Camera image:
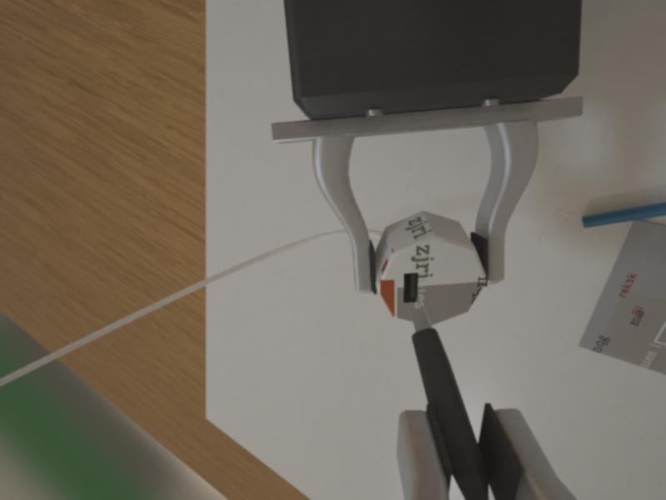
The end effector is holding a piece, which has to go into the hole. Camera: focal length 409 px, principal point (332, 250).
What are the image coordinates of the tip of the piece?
(422, 322)

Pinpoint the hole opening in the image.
(410, 288)

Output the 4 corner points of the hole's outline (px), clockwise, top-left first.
(403, 273), (418, 272), (417, 302), (403, 303)

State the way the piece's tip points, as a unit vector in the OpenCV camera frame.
[-0.01, -0.51, 0.86]

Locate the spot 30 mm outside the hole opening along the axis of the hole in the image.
(429, 351)

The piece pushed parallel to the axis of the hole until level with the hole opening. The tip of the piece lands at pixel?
(413, 291)

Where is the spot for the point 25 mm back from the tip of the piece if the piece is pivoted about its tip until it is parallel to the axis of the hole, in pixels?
(441, 385)

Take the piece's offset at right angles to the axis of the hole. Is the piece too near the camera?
No

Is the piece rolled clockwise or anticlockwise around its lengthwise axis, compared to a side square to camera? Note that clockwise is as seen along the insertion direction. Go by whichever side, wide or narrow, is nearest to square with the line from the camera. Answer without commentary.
Anticlockwise

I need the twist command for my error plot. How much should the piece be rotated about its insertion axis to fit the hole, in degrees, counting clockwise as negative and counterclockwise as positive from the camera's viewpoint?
-19°

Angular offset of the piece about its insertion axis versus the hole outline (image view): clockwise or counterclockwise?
counterclockwise

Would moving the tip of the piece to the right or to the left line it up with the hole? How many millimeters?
Left, 0.5 mm

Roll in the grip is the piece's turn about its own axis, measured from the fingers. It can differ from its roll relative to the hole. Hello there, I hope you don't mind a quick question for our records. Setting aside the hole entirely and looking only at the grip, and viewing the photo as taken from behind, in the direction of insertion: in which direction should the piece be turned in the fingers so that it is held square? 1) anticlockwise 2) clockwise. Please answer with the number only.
2

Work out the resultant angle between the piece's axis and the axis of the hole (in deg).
0°
